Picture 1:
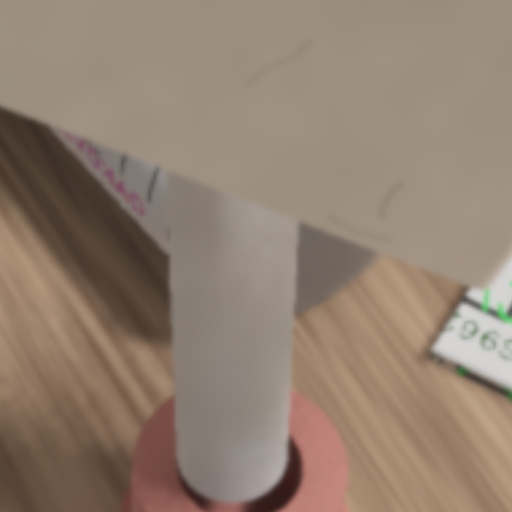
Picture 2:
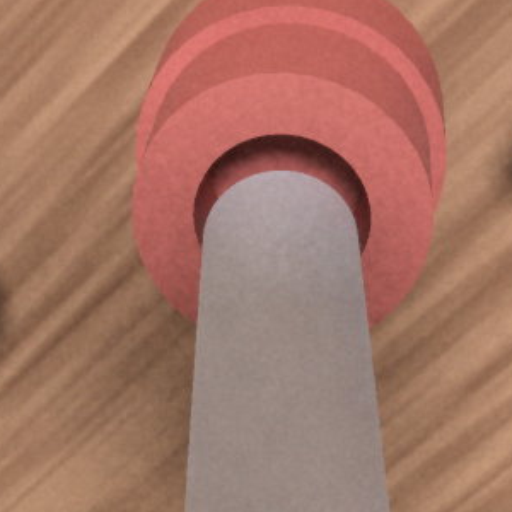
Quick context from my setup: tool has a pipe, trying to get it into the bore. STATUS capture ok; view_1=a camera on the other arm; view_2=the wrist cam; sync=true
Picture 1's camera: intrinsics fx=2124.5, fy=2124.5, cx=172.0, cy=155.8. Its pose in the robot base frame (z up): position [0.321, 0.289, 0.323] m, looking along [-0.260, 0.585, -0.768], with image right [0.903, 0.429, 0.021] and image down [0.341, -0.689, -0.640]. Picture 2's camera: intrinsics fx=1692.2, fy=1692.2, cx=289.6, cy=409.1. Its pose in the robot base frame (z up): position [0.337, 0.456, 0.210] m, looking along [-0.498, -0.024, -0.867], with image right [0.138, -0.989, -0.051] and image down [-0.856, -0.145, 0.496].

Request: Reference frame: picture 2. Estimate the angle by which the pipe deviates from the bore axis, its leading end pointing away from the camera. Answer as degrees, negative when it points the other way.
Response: -1

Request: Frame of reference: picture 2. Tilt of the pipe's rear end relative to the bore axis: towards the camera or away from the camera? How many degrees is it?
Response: 1° away

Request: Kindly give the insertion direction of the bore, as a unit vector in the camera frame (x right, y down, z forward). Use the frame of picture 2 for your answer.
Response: [0.05, -0.50, 0.87]

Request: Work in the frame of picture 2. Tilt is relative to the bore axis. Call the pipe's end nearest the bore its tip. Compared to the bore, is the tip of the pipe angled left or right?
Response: Left.

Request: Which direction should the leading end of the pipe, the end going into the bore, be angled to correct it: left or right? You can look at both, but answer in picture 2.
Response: right

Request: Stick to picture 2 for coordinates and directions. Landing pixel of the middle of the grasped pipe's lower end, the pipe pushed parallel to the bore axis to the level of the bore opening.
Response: x=282, y=230

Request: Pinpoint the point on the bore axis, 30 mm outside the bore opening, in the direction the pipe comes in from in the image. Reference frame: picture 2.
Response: x=264, y=341

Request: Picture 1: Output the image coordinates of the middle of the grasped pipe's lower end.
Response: x=231, y=453

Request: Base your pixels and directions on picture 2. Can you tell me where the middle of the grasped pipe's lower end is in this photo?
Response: x=280, y=242

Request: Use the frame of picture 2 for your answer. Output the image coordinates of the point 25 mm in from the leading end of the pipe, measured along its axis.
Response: x=283, y=351

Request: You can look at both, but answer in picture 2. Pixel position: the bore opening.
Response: x=282, y=218

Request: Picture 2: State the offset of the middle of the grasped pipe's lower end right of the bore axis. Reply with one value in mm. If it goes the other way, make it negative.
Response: 0.2

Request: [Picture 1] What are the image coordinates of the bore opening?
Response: x=240, y=466

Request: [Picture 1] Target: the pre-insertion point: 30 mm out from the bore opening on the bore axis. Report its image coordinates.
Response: x=249, y=358

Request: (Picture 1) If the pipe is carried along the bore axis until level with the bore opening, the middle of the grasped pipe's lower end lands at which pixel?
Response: x=231, y=463

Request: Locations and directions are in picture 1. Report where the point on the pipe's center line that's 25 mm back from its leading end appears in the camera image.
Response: x=232, y=371

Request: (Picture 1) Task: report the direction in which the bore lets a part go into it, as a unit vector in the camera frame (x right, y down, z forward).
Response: [-0.02, 0.64, 0.77]

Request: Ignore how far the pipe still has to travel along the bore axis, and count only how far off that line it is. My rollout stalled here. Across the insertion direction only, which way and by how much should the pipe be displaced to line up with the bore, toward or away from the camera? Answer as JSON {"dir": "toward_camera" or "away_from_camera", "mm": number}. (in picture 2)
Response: {"dir": "toward_camera", "mm": 1.5}
